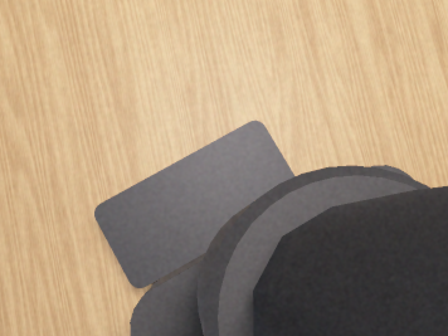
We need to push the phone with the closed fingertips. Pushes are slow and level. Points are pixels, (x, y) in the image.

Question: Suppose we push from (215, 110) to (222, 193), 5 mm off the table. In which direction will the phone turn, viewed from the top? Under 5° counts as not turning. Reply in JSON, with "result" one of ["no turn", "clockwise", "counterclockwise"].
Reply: {"result": "clockwise"}
